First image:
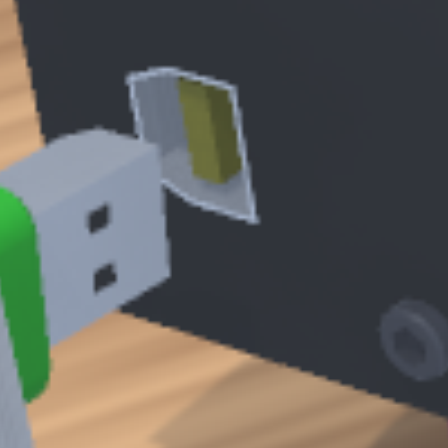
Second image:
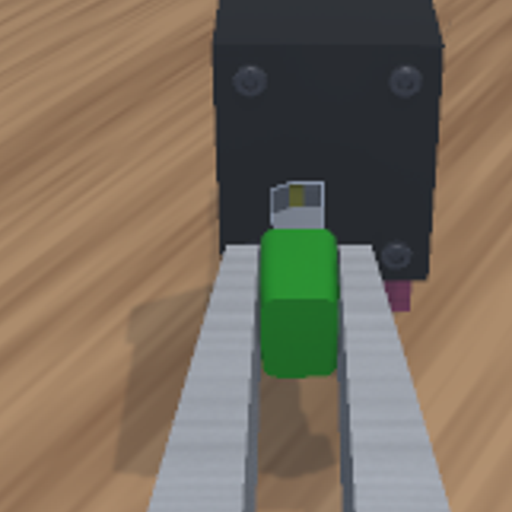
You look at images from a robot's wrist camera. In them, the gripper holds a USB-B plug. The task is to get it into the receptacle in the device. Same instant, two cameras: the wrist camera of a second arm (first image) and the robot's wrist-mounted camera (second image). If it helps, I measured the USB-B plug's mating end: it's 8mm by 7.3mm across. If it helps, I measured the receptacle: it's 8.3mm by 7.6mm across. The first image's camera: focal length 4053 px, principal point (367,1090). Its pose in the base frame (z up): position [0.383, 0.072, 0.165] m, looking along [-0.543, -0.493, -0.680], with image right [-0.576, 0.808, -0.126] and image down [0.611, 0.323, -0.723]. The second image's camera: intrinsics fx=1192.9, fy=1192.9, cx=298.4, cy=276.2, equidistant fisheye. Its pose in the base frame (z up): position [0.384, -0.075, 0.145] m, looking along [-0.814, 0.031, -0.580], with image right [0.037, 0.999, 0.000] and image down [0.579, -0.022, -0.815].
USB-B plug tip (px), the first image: (118,195)
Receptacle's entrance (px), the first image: (190,139)
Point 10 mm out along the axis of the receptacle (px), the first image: (79,223)
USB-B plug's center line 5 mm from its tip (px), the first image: (60,228)
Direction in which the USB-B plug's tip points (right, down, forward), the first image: [0.61, -0.51, 0.61]
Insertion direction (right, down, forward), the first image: [0.61, -0.60, 0.52]
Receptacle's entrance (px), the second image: (297,206)
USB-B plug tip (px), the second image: (297,230)
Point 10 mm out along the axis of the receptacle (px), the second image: (297,242)
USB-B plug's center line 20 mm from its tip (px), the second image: (298,294)
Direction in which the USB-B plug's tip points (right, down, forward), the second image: [-0.01, -0.47, 0.88]
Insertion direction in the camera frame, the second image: [0.00, -0.58, 0.81]
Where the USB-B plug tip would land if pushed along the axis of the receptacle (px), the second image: (297,206)
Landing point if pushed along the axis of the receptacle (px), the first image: (192,139)

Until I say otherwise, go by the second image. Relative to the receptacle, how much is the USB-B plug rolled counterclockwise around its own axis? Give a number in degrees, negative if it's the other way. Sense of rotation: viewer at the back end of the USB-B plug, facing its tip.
0

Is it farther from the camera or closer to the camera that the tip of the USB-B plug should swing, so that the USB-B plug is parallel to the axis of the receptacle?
Closer

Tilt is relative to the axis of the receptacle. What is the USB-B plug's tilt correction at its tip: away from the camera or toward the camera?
The tip needs 7° toward the camera.
